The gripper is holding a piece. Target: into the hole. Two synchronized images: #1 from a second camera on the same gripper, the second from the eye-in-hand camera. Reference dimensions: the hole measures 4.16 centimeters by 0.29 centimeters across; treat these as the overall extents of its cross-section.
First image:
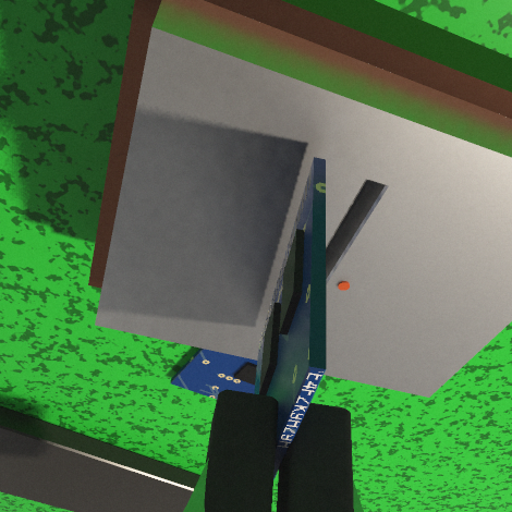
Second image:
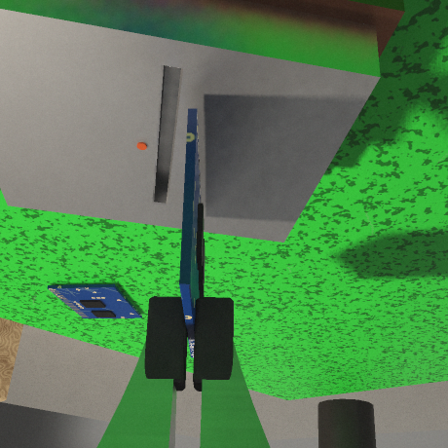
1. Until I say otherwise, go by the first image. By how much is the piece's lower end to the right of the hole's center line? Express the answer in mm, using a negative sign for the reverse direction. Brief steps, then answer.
Leading end at (287,264), hole at (318,278)
Gap along the axis ≈ 3.0 mm
Pushed straight in, it lands at (287,251)
Its miss has a component of 31.0 px left
Scale that way ≈ 6.1 px/mm
Offset = 31.0 / 6.1 = 5.1 mm
So: -5.1
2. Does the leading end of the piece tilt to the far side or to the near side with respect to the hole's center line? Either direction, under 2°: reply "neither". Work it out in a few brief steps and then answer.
If it were straight, the piece would be seen about 45° from end-on
It's seen about 44° from end-on
Its back end leans 45 - 44 = 1° to the near side, so its leading end points to the far side
So: neither
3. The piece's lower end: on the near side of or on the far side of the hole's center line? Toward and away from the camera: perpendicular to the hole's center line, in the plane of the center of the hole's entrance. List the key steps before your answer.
The first image: leading end at (287,264), hole at (318,278)
The second image: leading end at (196,177), hole at (164,148)
Let g be the gap along the axis, d the offset away from the first image's camera, and s the offset to the right in the first image
s ≈ -5.1 mm
In the first image it looks -2.4 mm out along the axis: 0.73 g + 0.69 d + 0.03 s = -2.4
In the second image it looks 4.7 mm out along the axis: 0.78 g - 0.57 d + 0.26 s = 4.7
Solving: g = 3.0 mm, d = -6.4 mm
So: Near side
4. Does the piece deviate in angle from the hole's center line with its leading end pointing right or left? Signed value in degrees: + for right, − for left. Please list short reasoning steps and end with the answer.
Leading end at (287,264)
20 mm back along its center line: (280,370)
If it were straight, that would be at (286,371)
The difference has a component of 6.5 px left
At about 7.53 px/mm, that's 6.5 / 7.53 = 0.9 mm
Its back end leans asin(0.9 / 20) = 3° that way, so its leading end points right
So: 3
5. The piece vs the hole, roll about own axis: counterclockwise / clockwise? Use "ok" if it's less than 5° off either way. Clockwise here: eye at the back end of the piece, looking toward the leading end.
Counterclockwise
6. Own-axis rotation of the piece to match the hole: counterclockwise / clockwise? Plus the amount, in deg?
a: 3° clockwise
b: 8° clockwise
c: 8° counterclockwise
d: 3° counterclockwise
b
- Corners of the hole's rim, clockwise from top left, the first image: (367,181), (385,187), (283,348), (269,345)
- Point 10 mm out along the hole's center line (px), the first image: (321,324)
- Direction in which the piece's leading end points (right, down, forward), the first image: [0.05, -0.74, 0.67]
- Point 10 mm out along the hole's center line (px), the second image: (159,189)
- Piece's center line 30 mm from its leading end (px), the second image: (191,311)
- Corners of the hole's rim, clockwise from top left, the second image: (163,67), (180,70), (165,204), (153,203)
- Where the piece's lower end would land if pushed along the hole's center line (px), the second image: (197,165)
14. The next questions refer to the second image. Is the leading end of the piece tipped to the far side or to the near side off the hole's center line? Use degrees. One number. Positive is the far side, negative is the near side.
0
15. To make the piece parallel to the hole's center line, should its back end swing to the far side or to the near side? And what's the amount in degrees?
0°
